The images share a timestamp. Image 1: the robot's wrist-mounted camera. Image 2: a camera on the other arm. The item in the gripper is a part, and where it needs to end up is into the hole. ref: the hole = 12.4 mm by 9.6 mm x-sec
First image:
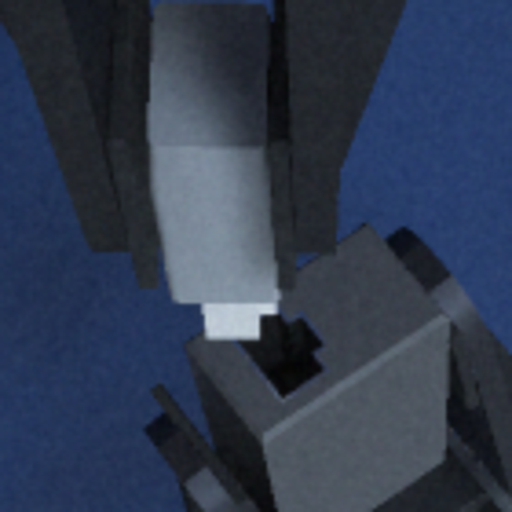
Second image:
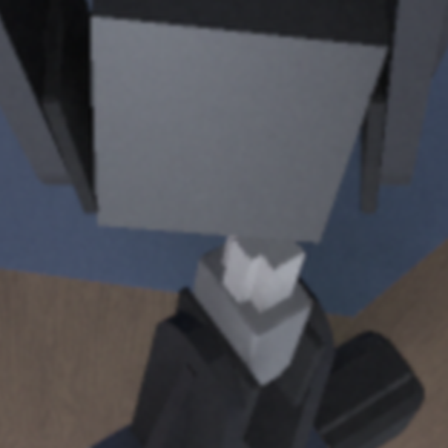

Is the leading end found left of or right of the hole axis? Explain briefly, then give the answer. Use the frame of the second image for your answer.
Leading end at (268, 235), hole at (253, 180)
Gap along the axis ≈ 18.2 mm
Pushed straight in, it lands at (283, 178)
Its miss has a component of 28.2 px right
Scale that way ≈ 6.65 px/mm
Offset = 28.2 / 6.65 = 4.2 mm
So: right

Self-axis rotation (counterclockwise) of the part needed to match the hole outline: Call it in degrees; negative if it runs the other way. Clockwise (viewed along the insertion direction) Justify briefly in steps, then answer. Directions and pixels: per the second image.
Across its leading end, its midline runs from (248, 208) to (289, 261)
Matched to the hole, that would run from (268, 204) to (268, 265)
So it's rolled about 36° clockwise
So: 36

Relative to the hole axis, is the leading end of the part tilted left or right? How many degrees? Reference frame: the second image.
1° right

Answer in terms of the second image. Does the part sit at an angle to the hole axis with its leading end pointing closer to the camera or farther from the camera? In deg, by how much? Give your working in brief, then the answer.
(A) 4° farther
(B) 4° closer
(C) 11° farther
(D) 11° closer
Leading end at (268, 235)
30 mm back along its center line: (245, 319)
If it were straight, that would be at (249, 308)
The difference has a component of 11.0 px closer to the camera
At about 4.84 px/mm, that's 11.0 / 4.84 = 2.3 mm
Its rear end leans asin(2.3 / 30) = 4° that way, so its leading end points farther from the camera
So: A

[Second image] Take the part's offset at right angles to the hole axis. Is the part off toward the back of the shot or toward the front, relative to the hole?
Toward the back

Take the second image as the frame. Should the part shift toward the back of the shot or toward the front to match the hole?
Toward the front
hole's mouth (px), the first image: (278, 353)
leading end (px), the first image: (234, 297)
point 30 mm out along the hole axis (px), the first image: (256, 231)
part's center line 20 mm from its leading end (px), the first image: (224, 213)
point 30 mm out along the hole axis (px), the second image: (234, 268)
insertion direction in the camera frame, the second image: [0.16, -0.25, -0.95]
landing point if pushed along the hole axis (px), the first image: (249, 366)
